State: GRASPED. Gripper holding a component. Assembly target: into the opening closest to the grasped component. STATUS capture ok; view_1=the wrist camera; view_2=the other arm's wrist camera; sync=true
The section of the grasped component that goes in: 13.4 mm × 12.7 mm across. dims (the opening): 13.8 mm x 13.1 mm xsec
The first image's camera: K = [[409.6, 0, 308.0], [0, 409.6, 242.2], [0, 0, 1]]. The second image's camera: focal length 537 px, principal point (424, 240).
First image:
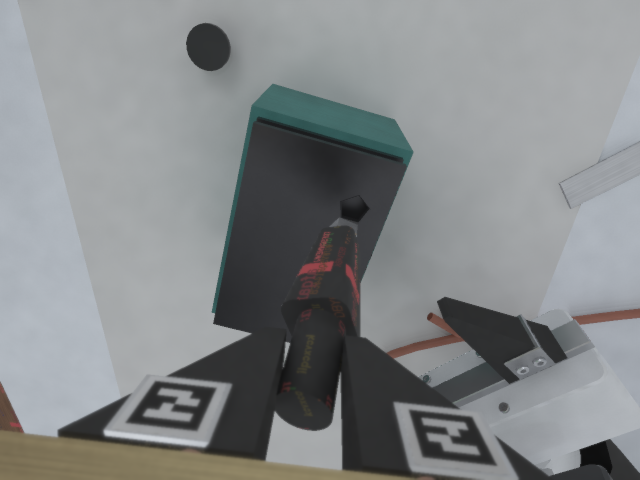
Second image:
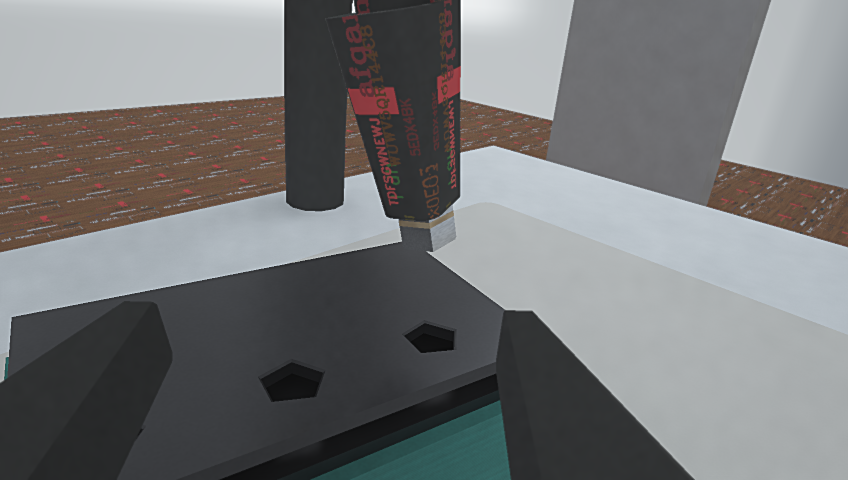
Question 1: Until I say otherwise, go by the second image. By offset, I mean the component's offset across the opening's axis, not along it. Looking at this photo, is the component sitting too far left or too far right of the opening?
It's sitting too far left.

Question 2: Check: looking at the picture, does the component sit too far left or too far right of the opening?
Too far left

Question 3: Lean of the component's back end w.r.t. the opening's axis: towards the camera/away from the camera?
towards

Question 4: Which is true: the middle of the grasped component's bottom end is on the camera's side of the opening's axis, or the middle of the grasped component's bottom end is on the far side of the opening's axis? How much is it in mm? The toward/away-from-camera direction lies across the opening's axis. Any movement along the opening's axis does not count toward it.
far side, 4.7 mm

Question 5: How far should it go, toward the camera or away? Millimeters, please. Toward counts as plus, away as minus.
+4.7 mm

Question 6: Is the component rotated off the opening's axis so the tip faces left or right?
right

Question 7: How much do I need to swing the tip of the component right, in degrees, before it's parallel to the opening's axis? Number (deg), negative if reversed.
-12
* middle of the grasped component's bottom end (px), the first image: (343, 230)
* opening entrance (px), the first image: (353, 209)
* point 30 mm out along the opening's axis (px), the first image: (356, 240)
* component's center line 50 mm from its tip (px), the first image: (323, 320)
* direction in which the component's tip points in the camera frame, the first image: [0.20, -0.60, 0.77]
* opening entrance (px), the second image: (431, 336)
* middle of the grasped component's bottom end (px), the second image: (428, 240)
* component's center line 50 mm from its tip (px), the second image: (398, 26)
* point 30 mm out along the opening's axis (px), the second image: (442, 231)
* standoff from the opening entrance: 25.1 mm
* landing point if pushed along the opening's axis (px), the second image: (421, 325)
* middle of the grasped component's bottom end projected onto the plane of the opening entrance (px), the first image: (342, 206)

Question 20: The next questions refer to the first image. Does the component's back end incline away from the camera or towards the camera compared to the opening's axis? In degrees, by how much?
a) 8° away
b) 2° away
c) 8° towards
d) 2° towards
a
